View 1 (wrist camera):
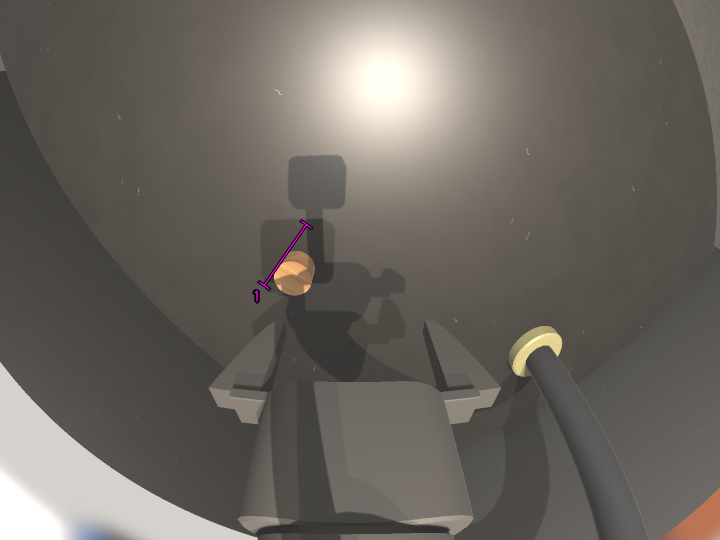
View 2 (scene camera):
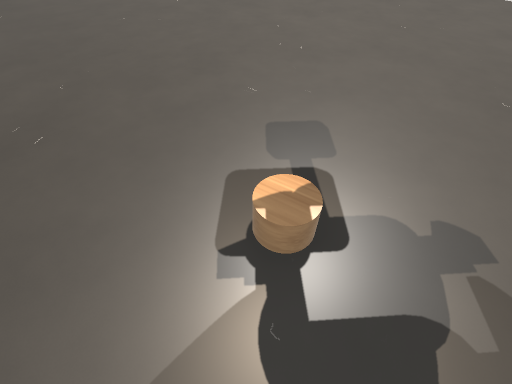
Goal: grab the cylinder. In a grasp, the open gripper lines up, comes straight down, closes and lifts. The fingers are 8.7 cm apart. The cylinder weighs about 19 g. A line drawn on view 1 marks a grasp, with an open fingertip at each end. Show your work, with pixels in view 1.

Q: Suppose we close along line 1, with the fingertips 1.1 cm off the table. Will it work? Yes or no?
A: Open fingertips: [264, 285] and [306, 224]
Way in: clear.
The fingers overlap it by 1.6 cm from their tips.
They meet a corner or a slope.
That's too steep for friction to hold.
Answer: No
